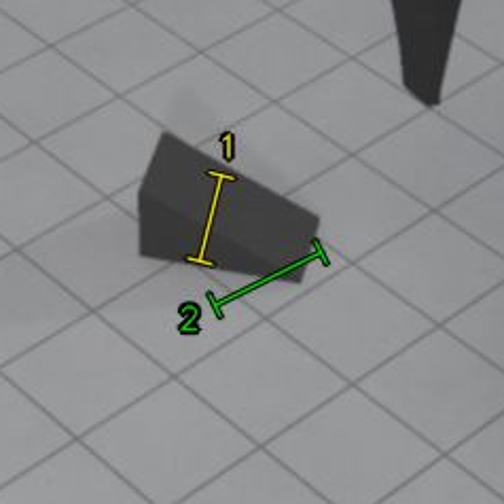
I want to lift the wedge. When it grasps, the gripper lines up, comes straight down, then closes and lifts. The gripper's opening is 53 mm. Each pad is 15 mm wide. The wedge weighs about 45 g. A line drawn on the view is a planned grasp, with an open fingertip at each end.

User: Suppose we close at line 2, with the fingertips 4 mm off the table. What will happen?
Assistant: It slips out of the fingers as they lift.
